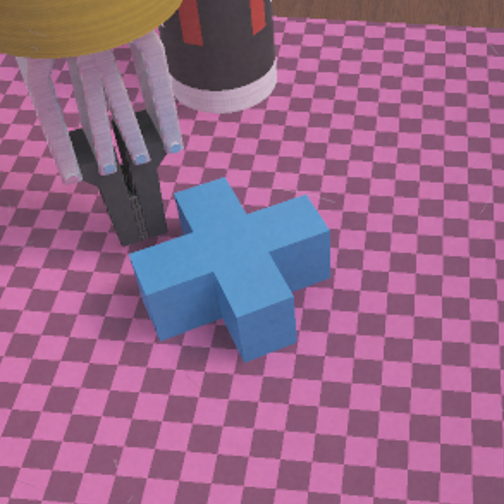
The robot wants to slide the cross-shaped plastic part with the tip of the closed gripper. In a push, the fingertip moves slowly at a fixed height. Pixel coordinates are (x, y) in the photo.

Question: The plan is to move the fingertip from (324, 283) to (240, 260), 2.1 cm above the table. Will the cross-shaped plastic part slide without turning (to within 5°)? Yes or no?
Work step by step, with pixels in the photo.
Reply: In the photo, it goes mostly left.
The center of mass is at (234, 266). Projected to the push's height, it's at (233, 258).
The push's line passes through the center of mass.
Pushing left, through the center of mass, slides it with almost no turn.
Answer: Yes
